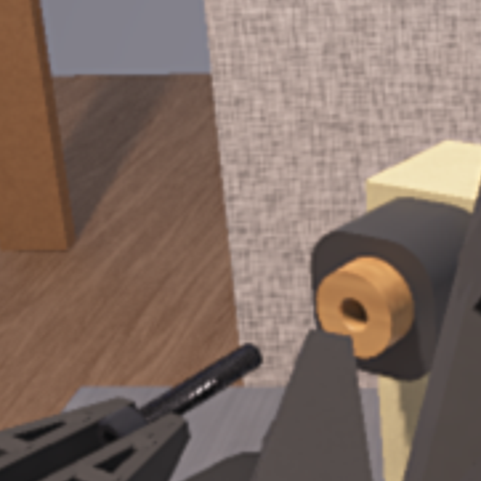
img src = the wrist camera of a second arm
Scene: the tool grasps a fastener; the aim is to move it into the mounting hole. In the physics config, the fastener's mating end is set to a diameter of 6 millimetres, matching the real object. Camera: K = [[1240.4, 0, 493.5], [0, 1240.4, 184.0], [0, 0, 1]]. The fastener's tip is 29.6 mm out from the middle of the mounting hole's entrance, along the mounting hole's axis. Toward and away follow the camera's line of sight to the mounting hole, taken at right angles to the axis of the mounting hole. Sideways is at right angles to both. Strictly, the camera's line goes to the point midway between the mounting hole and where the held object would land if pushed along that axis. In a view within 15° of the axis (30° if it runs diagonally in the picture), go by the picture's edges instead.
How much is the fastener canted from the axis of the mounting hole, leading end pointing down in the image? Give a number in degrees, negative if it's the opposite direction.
0
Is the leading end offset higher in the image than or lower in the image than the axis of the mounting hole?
Higher
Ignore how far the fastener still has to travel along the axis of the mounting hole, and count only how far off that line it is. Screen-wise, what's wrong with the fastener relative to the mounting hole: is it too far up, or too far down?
It's too far up on the screen.
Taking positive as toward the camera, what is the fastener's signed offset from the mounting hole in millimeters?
-1 mm
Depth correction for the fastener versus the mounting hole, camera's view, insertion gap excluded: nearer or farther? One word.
nearer
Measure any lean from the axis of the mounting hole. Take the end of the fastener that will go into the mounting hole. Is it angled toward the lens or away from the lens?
Toward the lens
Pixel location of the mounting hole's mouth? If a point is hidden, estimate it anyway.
[353, 314]
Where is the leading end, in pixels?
[253, 354]
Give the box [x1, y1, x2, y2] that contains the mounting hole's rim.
[340, 299, 366, 329]
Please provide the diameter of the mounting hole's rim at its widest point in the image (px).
32
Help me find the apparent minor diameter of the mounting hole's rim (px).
23
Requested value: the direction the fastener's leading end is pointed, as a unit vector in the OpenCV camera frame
[0.58, -0.35, 0.74]
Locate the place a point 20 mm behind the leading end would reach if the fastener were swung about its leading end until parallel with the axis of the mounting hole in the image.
[185, 396]
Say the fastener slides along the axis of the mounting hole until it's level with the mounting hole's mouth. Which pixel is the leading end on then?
[340, 301]
